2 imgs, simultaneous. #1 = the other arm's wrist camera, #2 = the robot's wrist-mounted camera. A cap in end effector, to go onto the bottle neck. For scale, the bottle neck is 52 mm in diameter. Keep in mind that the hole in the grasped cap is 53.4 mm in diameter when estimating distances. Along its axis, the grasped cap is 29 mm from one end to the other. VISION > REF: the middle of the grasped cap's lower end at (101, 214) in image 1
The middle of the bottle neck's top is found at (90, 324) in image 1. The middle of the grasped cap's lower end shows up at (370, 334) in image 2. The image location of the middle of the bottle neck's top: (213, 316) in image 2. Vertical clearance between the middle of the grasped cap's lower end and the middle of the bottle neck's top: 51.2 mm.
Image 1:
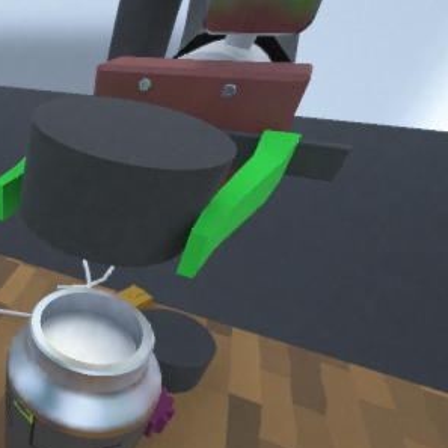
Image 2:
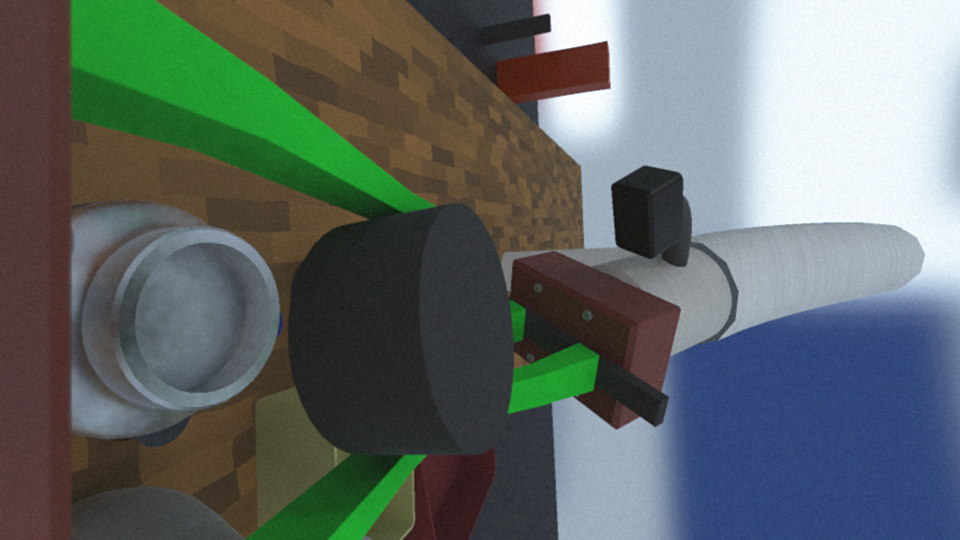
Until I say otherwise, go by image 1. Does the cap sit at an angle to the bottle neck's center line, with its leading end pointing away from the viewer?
yes
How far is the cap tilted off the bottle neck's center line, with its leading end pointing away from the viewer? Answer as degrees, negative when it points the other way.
2
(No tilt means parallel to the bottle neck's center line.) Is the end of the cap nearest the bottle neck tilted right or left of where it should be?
left
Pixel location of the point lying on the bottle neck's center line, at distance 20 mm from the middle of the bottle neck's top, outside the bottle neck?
(98, 288)
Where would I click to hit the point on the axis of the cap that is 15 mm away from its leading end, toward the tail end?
(114, 172)
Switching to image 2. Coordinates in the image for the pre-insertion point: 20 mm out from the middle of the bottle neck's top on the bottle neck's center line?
(268, 316)
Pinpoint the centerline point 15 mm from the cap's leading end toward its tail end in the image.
(423, 329)
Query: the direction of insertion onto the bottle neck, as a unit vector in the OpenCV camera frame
[-0.94, 0.03, 0.33]
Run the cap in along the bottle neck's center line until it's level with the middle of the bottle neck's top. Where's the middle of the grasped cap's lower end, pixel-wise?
(218, 331)
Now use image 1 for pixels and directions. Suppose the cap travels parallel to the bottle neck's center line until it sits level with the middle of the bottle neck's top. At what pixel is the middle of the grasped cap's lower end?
(79, 322)
